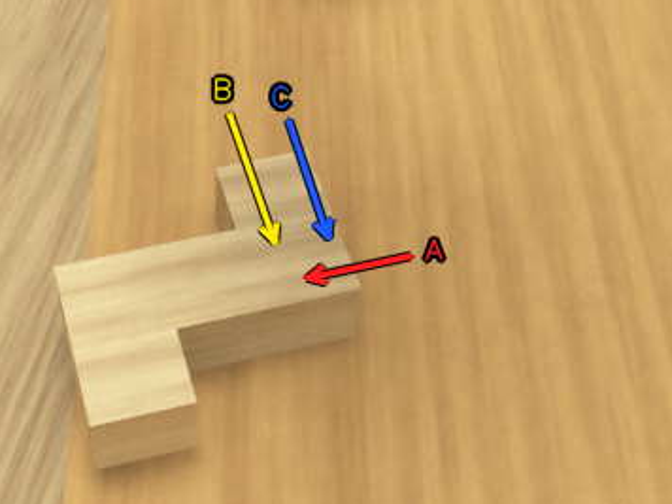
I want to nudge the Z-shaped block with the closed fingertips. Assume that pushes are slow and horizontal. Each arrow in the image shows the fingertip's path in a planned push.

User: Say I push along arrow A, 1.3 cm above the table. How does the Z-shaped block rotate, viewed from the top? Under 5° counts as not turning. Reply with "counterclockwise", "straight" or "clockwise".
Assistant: straight

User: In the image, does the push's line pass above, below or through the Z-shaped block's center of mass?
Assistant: Through it

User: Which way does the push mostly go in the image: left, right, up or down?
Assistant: left

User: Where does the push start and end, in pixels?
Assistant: From [409, 256] to [308, 277]
